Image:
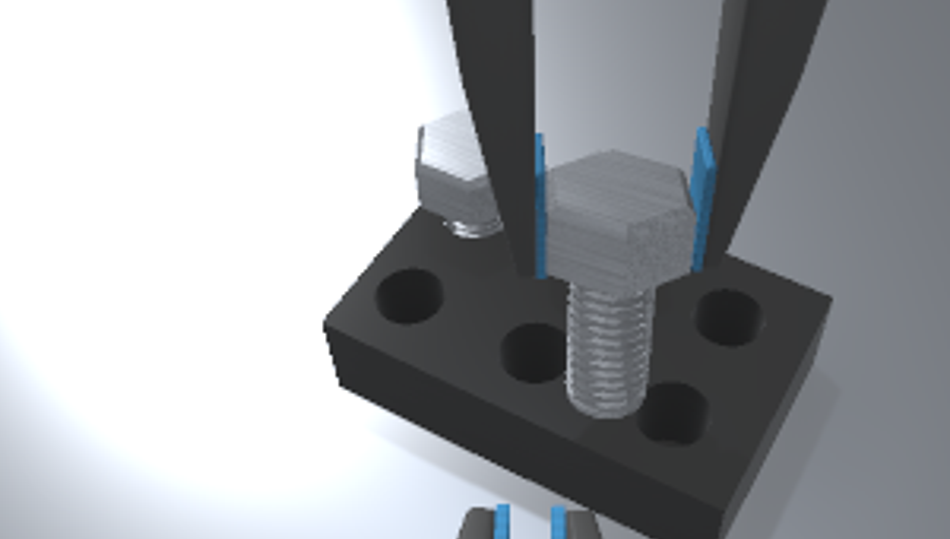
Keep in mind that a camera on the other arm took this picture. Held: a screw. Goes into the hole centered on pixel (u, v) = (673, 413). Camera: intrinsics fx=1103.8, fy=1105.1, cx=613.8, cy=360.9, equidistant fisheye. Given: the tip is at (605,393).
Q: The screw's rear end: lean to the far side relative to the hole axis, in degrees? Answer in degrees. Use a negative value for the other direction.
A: 14.3

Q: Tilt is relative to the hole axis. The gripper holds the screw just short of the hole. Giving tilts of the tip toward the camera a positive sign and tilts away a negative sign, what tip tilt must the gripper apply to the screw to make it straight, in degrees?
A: -14.3°

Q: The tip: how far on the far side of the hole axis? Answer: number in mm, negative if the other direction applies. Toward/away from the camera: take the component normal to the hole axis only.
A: -7

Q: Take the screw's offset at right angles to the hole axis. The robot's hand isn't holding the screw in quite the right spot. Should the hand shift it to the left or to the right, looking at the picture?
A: It should shift it to the right.

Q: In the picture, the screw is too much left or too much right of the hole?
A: Too much left

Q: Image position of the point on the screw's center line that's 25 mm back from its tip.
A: (611,312)

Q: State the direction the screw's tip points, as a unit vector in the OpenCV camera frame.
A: [-0.05, 0.76, 0.65]

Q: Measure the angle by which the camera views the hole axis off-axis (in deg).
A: 33.1

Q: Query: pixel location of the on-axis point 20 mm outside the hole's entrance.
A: (679,369)

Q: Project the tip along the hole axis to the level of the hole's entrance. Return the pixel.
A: (603,430)

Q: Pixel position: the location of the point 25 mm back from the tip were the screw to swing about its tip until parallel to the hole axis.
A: (609,331)
